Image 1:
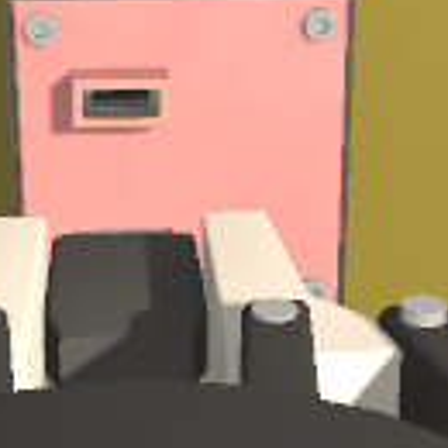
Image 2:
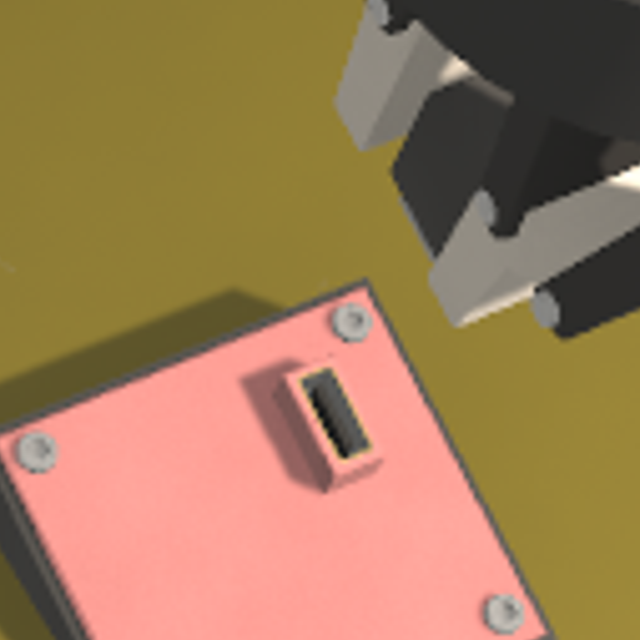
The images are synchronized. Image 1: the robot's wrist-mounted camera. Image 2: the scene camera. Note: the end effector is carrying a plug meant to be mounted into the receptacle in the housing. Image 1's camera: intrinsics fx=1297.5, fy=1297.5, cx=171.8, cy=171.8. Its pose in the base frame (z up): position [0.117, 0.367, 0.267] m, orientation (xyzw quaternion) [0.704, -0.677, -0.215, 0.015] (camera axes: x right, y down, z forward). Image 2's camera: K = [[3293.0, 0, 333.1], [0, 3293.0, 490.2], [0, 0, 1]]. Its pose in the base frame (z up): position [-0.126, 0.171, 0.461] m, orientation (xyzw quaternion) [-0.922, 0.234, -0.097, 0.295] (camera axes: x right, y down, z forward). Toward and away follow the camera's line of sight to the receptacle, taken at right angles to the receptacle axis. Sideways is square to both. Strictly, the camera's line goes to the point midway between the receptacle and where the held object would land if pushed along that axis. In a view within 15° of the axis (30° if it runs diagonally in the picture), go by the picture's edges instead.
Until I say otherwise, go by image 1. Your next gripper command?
It's lined up and straight, so push it straight in.
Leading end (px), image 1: (124, 245)
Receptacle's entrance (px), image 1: (121, 104)
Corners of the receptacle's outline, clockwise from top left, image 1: (81, 90), (159, 89), (160, 117), (82, 119)
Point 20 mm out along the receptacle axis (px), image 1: (121, 134)
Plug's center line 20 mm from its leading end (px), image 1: (125, 304)
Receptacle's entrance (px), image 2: (335, 413)
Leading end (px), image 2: (435, 236)
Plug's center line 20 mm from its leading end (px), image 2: (468, 178)
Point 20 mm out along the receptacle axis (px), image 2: (360, 369)
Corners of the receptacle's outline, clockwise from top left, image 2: (299, 380), (330, 367), (371, 447), (340, 460)
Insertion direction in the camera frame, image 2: [-0.20, 0.32, 0.93]
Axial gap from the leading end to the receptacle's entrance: 72.9 mm
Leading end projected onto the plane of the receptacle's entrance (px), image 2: (334, 414)
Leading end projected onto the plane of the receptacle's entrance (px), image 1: (121, 104)
